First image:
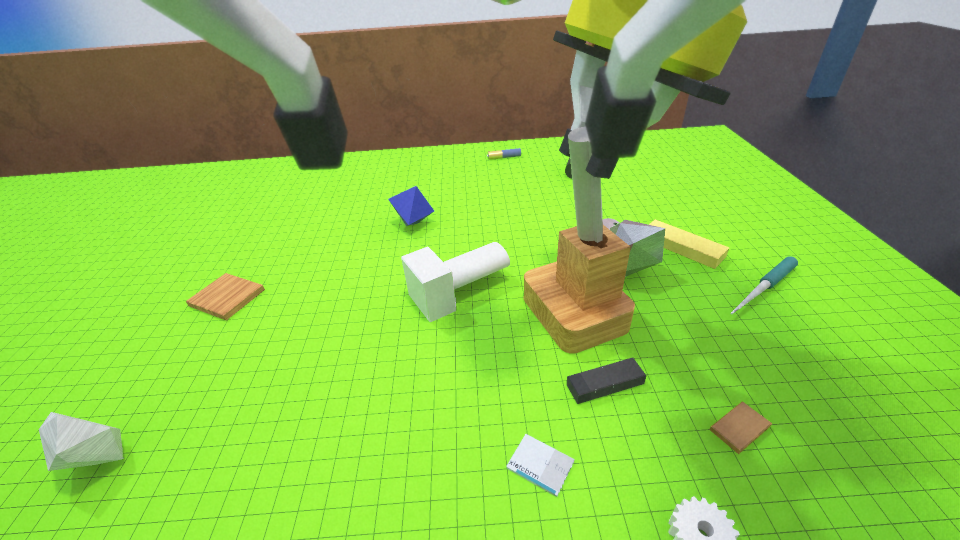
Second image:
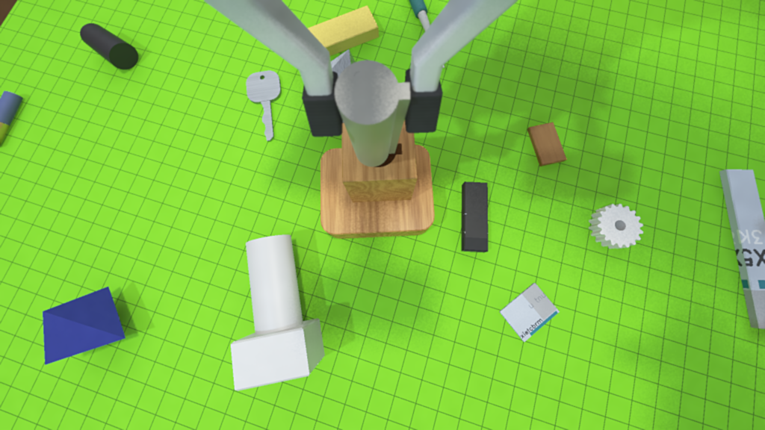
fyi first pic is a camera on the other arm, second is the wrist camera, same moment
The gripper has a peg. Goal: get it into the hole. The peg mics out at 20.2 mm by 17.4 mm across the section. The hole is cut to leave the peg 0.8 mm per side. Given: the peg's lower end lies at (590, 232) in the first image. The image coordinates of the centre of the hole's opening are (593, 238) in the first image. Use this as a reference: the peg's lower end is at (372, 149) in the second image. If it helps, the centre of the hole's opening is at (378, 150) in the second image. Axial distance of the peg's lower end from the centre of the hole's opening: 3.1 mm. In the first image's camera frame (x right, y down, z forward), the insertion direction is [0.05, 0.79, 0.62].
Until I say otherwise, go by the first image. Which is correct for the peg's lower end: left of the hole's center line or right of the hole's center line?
left
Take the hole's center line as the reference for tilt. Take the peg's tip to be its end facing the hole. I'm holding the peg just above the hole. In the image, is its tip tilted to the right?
Yes
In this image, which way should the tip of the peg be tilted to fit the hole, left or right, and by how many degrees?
Left, 8 degrees
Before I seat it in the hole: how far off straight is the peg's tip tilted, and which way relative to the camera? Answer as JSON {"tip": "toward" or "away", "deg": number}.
{"tip": "away", "deg": 8}
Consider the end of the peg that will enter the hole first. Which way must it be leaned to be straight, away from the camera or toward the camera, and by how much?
Toward the camera, 8°
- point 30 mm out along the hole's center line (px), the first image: (598, 200)
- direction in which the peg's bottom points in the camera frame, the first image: [0.22, 0.70, 0.68]
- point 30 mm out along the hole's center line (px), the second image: (376, 122)
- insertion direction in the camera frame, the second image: [0.02, 0.21, 0.98]
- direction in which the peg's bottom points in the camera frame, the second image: [-0.02, 0.01, 1.00]
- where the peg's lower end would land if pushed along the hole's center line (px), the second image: (372, 152)
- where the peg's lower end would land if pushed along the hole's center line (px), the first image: (589, 236)
